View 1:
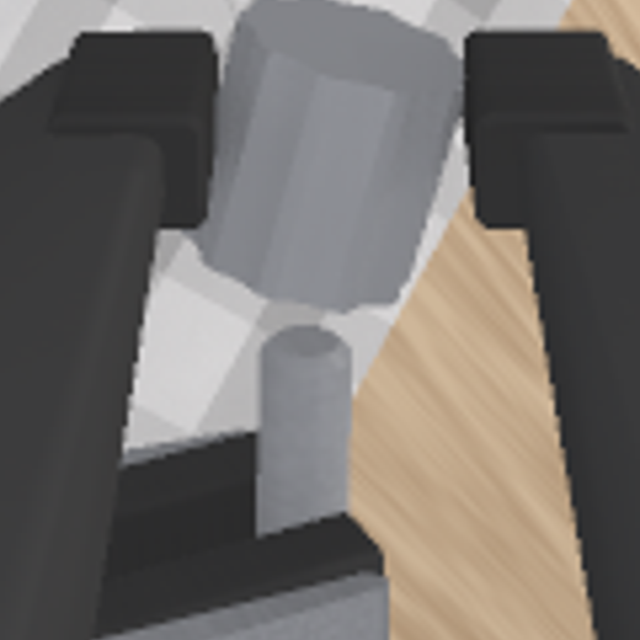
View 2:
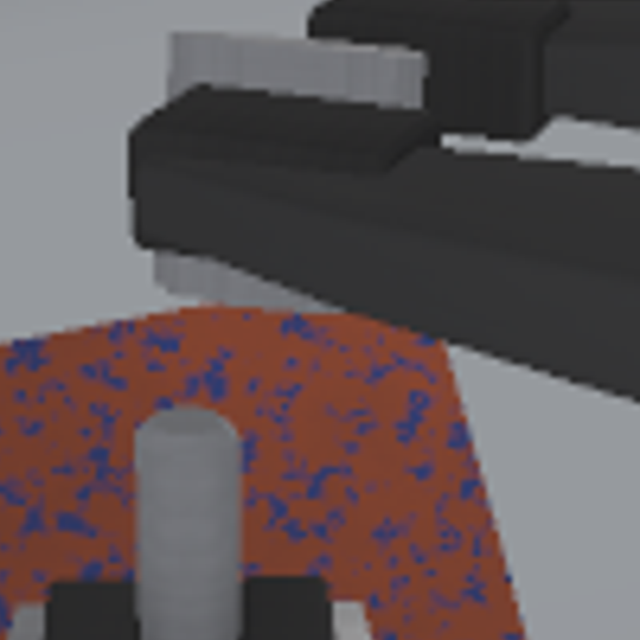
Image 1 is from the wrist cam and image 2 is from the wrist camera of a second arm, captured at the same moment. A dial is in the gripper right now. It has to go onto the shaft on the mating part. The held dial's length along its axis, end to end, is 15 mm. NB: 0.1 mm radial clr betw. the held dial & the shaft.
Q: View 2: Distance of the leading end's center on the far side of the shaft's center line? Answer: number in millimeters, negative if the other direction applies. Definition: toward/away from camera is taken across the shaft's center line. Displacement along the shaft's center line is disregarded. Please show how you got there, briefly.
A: View 2: leading end at [278, 293], shaft at [186, 421]
View 1: leading end at [295, 253], shaft at [306, 340]
Let g be the gap along the axis, d the offset away from view 2's camera, and s the offset to the right in view 2
s ≈ 5.8 mm
In view 2 it looks 7.7 mm out along the axis: 0.92 g + 0.4 d - 0.01 s = 7.7
In view 1 it looks -0.8 mm across the axis (right is positive): 0.91 d + 0.42 s = -0.8
Solving: g = 10.0 mm, d = -3.6 mm
Answer: -3.6
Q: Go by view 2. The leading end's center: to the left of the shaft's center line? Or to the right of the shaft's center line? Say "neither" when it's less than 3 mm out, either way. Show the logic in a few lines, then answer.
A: Leading end at [278, 293], shaft at [186, 421]
Gap along the axis ≈ 10.1 mm
Pushed straight on, it lands at [278, 444]
Its miss has a component of 91.5 px right
Scale that way ≈ 15.79 px/mm
Offset = 91.5 / 15.79 = 5.8 mm
Answer: Right
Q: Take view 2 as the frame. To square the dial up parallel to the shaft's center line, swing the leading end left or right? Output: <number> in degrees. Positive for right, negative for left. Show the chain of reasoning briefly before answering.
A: Leading end at [278, 293]
10 mm back along its center line: [291, 129]
If it were straight, that would be at [278, 135]
The difference has a component of 14.5 px right
At about 16.69 px/mm, that's 14.5 / 16.69 = 0.9 mm
Its back end leans asin(0.9 / 10) = 5° that way, so its leading end points left
Answer: 5
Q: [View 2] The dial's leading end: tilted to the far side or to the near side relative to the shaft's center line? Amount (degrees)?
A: Near side, 13°
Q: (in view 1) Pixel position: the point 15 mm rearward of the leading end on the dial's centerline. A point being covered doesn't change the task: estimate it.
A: [355, 46]
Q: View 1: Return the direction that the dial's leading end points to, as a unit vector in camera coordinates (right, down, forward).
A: [-0.26, 0.90, 0.36]
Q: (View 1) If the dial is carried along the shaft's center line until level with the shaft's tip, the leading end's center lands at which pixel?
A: [292, 388]
